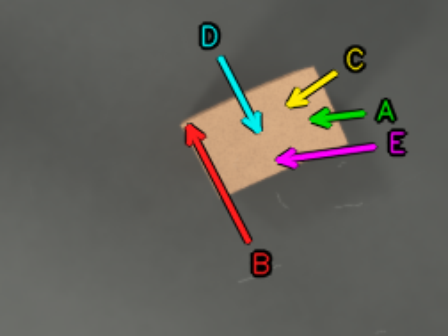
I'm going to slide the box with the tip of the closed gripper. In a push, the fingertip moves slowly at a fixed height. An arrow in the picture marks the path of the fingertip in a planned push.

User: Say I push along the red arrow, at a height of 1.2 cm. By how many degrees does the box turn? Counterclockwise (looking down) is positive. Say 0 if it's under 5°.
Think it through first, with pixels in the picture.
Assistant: The push goes from [248, 241] to [189, 127].
In the picture, it goes mostly up.
The center of mass is at [259, 128].
The push's line passes left of the center of mass.
Pushing up, left of the center of mass, turns it clockwise.
Answer: -47
